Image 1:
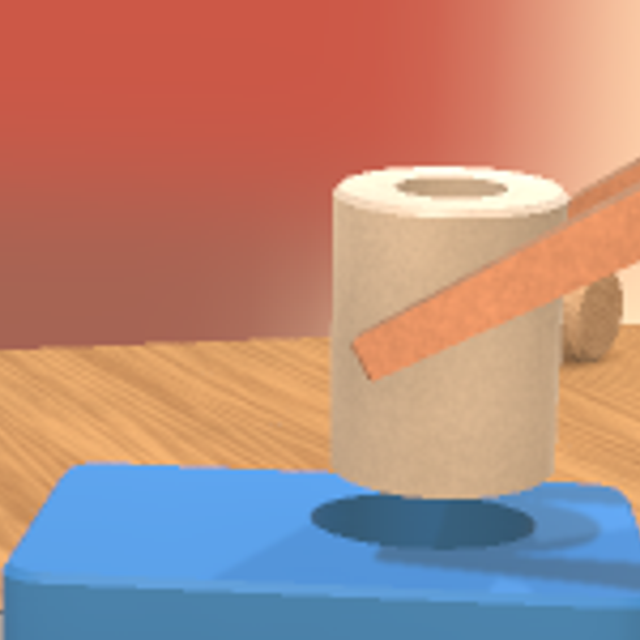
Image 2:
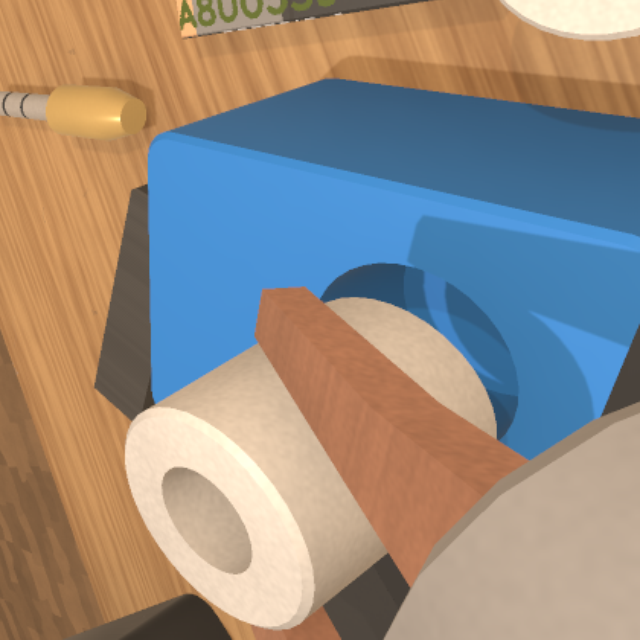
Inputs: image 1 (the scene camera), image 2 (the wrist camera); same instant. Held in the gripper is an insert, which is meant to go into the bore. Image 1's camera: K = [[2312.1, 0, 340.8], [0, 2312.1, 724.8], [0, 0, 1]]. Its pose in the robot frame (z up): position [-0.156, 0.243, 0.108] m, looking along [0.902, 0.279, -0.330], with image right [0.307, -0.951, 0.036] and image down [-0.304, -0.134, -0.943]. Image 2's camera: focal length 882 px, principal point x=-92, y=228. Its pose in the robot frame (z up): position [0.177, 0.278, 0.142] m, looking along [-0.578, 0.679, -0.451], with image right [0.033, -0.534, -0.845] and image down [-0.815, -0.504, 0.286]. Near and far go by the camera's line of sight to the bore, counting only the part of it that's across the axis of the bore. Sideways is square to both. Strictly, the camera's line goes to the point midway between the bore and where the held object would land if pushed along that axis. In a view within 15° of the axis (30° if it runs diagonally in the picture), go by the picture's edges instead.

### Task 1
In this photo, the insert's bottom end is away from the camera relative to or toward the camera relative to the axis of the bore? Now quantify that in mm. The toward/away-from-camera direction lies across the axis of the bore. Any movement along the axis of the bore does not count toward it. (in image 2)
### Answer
0 mm
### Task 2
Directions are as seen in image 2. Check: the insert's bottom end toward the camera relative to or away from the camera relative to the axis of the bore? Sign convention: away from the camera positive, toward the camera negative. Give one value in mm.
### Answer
0
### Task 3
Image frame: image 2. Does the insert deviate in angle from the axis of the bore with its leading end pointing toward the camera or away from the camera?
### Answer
Toward
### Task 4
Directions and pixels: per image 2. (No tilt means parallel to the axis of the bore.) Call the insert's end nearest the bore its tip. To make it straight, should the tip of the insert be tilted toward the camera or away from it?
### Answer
The tip should be tilted 4° away from the camera.
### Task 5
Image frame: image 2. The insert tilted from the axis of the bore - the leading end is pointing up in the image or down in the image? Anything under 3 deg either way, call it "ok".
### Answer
ok
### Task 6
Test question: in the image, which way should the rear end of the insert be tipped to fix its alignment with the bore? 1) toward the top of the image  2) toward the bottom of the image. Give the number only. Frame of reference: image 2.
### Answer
1
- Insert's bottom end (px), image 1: x=442, y=463
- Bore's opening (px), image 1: x=423, y=519
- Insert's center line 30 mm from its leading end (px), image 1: x=450, y=204
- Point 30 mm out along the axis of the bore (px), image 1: x=435, y=262
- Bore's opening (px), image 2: x=405, y=361
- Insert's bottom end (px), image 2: x=386, y=394
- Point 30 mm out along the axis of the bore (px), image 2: x=249, y=455
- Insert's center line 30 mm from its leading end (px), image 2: x=216, y=511
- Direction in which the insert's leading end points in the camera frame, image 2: [0.84, -0.36, 0.40]
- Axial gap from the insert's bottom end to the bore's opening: 7 mm
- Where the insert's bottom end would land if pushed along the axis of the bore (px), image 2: x=419, y=373
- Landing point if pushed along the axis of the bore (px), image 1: x=439, y=522
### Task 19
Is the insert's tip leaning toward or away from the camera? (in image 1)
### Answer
It's leaning away from the camera.
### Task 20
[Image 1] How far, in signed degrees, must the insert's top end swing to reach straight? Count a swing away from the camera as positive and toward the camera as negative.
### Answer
+5°
